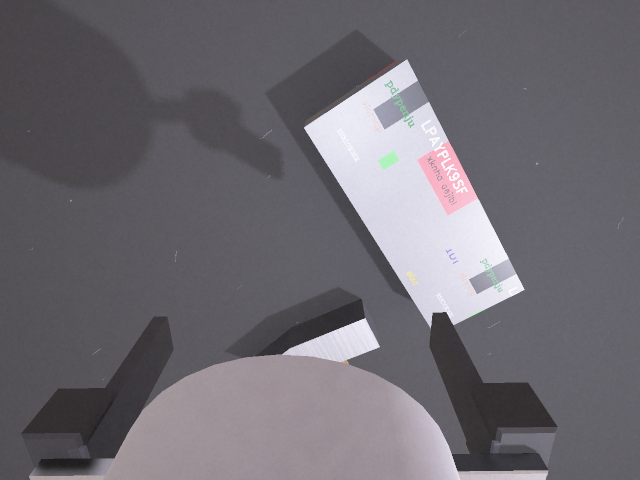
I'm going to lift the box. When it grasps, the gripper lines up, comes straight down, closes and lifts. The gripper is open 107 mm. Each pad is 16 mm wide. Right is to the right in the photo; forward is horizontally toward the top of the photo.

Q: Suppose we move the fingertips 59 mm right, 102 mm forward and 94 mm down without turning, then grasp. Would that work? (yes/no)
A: no

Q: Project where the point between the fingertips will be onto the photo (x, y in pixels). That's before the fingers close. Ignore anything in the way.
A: (416, 64)

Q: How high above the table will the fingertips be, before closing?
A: 13 mm

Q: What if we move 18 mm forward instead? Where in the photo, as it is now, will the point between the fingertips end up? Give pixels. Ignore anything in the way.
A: (299, 292)

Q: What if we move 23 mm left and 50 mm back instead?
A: (251, 423)

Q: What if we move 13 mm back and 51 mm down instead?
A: (305, 296)

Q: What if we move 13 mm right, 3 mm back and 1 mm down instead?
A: (330, 335)

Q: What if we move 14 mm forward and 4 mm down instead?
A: (300, 296)

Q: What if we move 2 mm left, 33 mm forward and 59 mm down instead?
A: (300, 209)

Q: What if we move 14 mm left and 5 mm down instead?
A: (267, 323)
